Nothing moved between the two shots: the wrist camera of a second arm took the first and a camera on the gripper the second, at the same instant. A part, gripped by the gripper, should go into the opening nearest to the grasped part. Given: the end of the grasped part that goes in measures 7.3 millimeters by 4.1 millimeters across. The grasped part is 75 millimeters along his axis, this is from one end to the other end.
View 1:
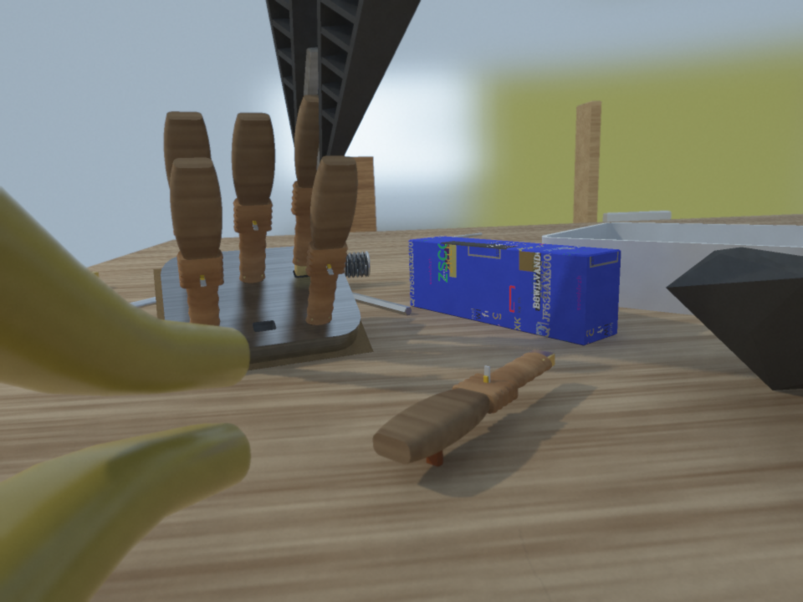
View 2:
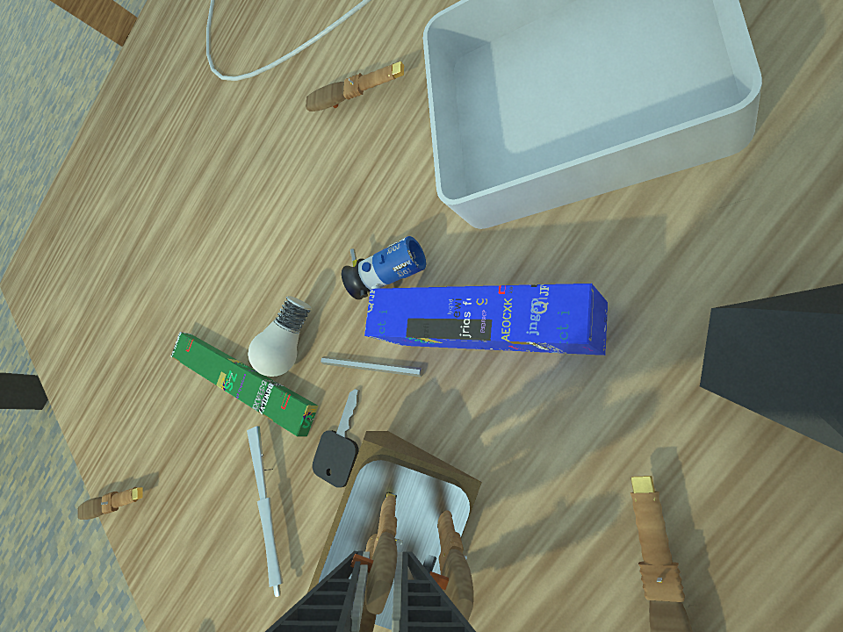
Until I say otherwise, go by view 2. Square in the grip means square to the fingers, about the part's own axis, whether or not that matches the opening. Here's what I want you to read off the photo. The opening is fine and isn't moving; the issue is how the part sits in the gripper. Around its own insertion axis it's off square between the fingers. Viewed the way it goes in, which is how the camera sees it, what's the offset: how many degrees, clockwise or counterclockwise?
18.6 degrees clockwise
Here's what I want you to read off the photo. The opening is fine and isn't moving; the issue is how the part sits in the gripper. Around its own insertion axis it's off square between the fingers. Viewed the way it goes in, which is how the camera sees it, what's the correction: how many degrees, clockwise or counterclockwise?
18.6 degrees counterclockwise
